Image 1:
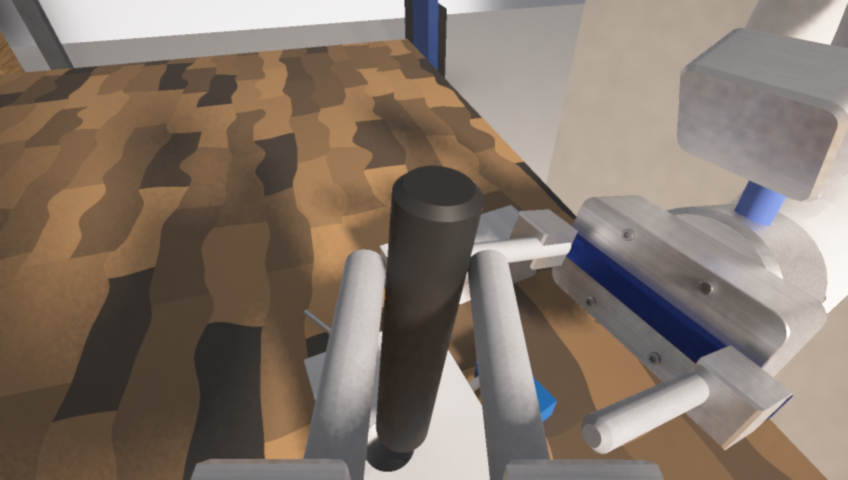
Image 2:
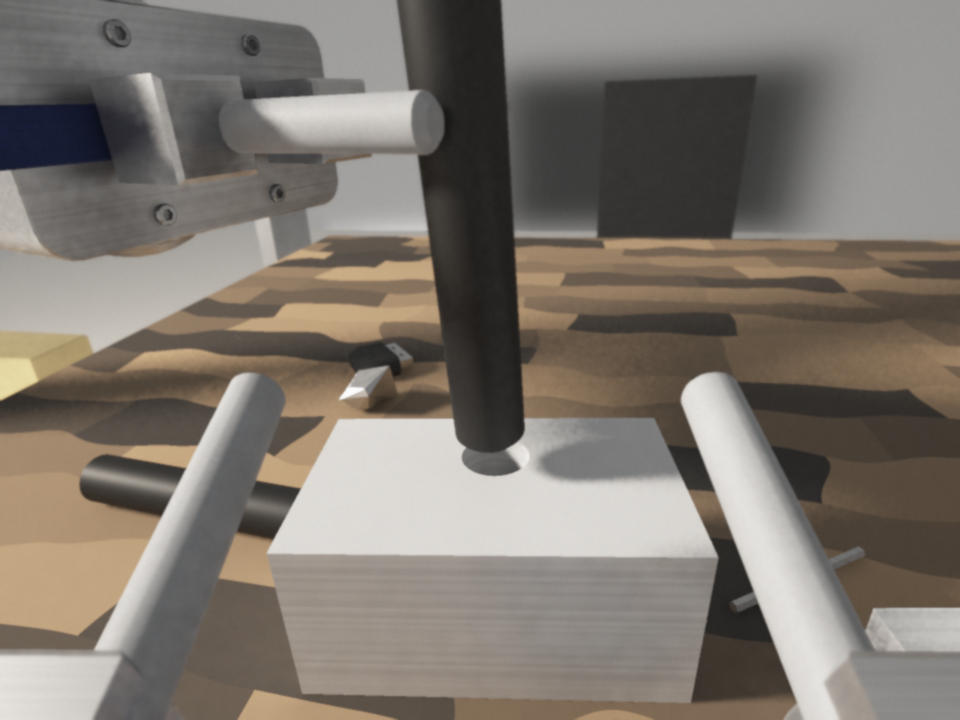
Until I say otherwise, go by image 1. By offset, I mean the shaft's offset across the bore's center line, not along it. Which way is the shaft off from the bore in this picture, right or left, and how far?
Right, 4.8 mm

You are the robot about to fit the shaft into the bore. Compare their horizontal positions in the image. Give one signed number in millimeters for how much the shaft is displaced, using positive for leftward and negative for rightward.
-4.8 mm

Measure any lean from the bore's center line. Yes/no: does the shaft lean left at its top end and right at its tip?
no

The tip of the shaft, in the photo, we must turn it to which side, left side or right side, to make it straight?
right

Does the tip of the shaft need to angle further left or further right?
Further right
